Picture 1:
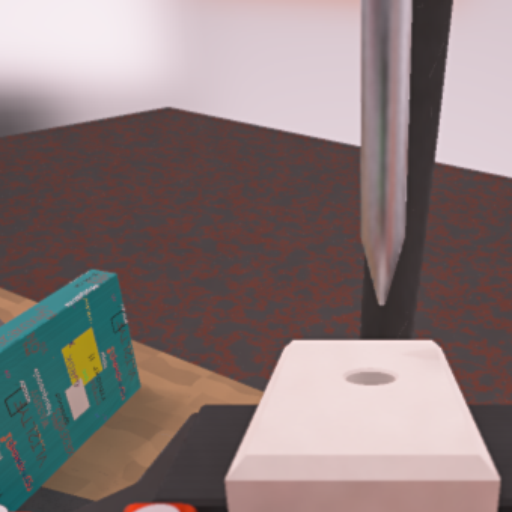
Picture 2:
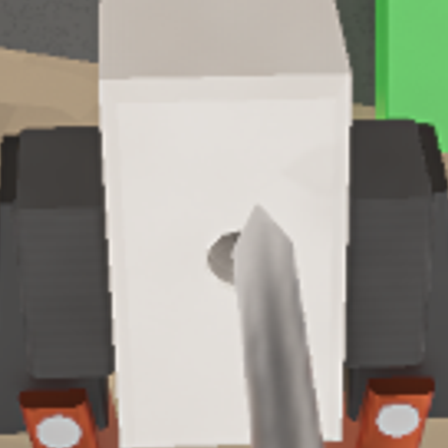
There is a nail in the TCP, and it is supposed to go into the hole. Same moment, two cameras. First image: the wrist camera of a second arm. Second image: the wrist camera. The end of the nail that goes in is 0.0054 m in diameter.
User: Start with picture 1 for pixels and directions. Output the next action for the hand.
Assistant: Shift the nail 1 mm left and 9 mm to the near side. Then slide it straight in.

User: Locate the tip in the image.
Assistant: [381, 304]

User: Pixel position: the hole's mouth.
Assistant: [370, 376]

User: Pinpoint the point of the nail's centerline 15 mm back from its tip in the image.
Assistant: [383, 173]

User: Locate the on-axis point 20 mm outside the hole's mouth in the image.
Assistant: [371, 189]

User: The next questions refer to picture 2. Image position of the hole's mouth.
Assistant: [238, 260]

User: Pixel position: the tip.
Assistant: [258, 208]

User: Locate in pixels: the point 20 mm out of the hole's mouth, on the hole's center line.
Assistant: [250, 378]

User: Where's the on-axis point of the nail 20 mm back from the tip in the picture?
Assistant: [272, 328]

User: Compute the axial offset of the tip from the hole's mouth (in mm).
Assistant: 7 mm

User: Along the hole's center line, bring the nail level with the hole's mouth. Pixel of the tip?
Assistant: [253, 173]

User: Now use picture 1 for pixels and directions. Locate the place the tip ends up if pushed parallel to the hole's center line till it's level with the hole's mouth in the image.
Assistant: [381, 354]
